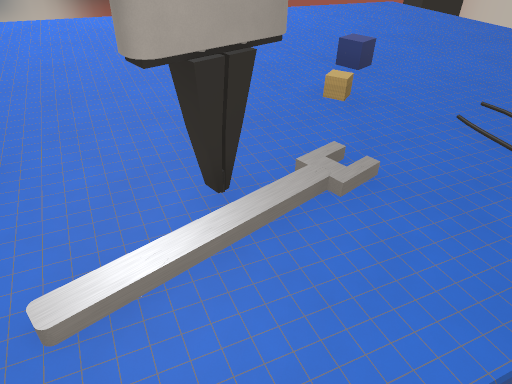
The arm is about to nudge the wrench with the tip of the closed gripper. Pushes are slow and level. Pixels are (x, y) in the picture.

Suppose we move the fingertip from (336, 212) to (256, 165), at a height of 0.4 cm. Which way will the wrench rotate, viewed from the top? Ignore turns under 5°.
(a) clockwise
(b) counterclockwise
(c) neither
b
